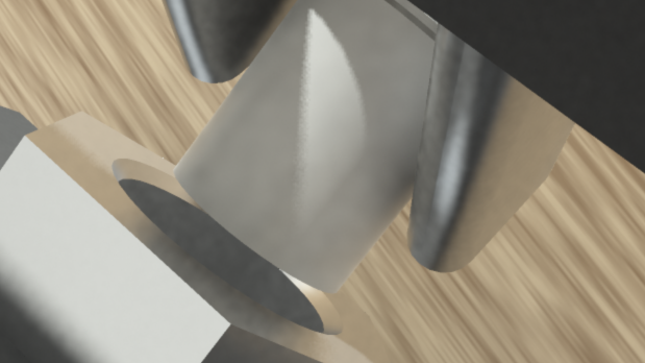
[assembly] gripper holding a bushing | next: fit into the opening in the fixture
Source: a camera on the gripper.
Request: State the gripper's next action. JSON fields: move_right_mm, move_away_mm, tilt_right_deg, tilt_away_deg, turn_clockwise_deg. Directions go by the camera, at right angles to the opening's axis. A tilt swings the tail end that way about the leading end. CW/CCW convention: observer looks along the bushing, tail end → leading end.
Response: {"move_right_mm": -1.0, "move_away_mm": -0.7, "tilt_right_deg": 0, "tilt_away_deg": 0, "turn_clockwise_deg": 0}
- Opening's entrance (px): x=233, y=244
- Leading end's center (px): x=258, y=229
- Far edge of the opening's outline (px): x=247, y=227
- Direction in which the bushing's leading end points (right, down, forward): [-0.62, 0.77, 0.14]
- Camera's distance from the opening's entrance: 7.4 cm
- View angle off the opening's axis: 78°
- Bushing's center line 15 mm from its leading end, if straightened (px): x=356, y=101
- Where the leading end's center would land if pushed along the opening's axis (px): x=243, y=249
